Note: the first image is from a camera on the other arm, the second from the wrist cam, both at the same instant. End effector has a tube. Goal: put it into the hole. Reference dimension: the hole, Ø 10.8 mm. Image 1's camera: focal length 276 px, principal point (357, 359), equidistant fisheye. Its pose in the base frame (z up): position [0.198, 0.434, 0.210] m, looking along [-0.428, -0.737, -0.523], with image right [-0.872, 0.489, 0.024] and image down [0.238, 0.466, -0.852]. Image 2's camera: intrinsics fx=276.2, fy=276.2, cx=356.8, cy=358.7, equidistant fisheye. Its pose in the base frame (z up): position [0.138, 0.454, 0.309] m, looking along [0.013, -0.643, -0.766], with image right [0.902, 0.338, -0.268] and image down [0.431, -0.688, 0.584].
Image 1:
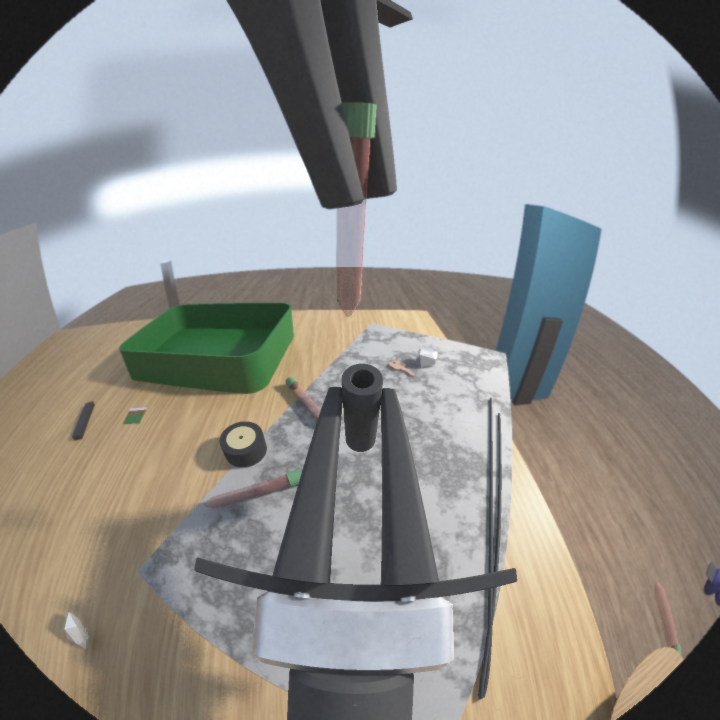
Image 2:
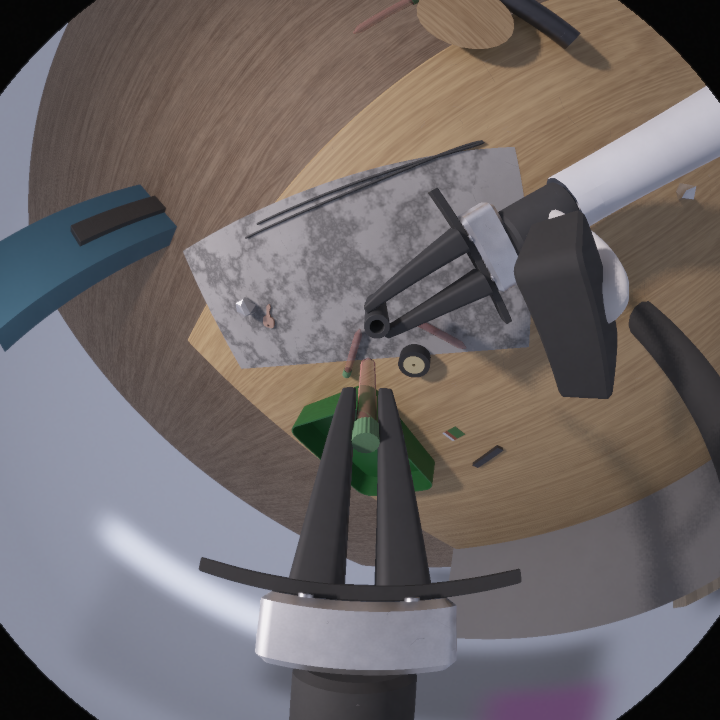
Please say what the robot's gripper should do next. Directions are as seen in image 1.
Tilt the tube's tail end 2° left, pivoting on its leading end. Move the tube 0.006 m right and 0.013 m to the near side. Then slide it straight in.
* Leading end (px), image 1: (348, 315)
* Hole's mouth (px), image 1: (362, 378)
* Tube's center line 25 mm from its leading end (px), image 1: (349, 263)
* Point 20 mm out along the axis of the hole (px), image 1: (363, 347)
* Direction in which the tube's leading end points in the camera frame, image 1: [-0.04, 0.66, 0.75]
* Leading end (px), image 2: (368, 359)
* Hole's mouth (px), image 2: (377, 326)
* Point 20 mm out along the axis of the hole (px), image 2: (377, 337)
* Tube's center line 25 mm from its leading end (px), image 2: (367, 377)
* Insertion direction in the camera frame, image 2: [0.05, -0.47, 0.88]
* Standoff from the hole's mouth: 0.027 m
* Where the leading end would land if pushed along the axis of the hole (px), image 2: (368, 342)
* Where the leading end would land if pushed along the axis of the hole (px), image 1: (349, 358)

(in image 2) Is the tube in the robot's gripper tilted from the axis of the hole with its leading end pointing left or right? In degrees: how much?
0°
